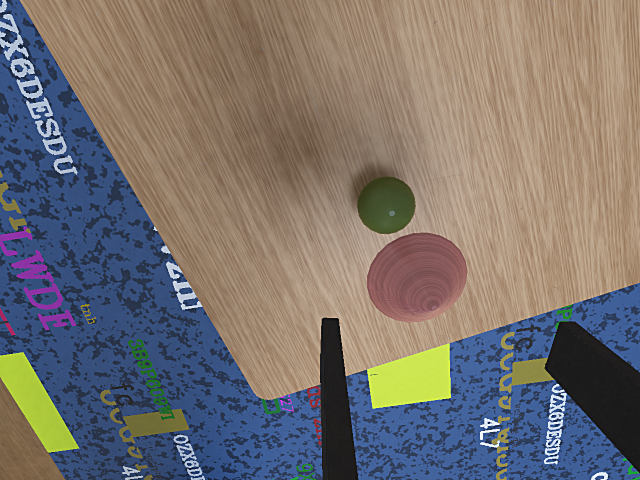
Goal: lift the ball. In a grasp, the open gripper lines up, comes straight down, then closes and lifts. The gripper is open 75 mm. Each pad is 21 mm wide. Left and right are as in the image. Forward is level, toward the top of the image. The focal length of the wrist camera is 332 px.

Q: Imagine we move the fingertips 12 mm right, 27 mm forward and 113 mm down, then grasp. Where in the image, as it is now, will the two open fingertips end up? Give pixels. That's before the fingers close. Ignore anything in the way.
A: [345, 192] and [461, 195]

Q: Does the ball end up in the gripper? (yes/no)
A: yes

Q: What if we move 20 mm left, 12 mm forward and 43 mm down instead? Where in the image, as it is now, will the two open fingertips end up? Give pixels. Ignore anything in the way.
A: [286, 259] and [450, 262]

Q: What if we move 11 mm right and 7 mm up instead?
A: [372, 353] and [595, 355]

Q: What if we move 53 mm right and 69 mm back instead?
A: [460, 474] and [632, 475]

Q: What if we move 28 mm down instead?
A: [333, 299] and [505, 301]

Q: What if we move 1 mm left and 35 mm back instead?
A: [332, 417] and [524, 418]

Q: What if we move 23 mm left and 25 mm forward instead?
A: [265, 275] and [496, 279]

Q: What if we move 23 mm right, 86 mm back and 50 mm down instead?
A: [368, 408] and [496, 409]

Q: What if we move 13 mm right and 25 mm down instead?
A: [364, 302] and [540, 305]
